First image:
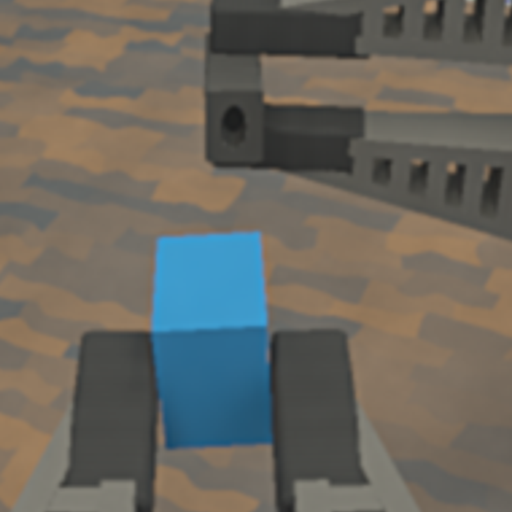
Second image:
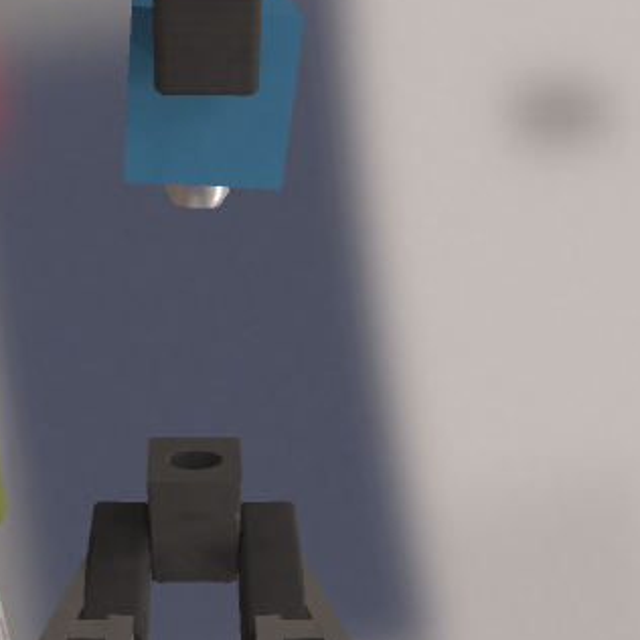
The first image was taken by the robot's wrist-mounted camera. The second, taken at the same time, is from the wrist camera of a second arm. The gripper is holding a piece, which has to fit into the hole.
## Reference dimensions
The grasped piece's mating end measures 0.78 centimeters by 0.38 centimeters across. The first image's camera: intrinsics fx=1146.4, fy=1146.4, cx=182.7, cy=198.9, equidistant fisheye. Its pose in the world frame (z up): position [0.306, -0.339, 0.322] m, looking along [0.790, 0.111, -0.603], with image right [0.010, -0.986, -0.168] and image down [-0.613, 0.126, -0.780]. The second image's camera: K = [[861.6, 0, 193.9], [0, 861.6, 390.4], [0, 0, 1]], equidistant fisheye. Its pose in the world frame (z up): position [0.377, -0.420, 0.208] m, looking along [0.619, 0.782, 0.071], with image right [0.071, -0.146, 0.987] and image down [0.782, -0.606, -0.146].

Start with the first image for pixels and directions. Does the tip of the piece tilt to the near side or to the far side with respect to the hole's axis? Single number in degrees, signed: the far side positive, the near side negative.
+4

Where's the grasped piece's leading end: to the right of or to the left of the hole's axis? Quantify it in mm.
3.6 mm left

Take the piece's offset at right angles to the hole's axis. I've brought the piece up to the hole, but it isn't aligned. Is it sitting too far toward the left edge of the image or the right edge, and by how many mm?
The left edge, 3.6 mm
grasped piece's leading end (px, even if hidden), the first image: [212, 271]
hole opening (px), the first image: [233, 127]
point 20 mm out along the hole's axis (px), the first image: [236, 194]
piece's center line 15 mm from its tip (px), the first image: [213, 336]
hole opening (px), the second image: [194, 459]
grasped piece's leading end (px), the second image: [196, 202]
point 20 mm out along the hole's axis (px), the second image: [194, 347]
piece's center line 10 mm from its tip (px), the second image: [202, 127]
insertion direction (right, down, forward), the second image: [0.00, 0.79, 0.62]
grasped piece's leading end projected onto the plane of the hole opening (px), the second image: [195, 443]
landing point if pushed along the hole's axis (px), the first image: [211, 126]

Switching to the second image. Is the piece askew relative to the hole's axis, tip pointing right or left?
left

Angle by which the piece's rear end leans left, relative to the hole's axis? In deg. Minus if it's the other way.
-4
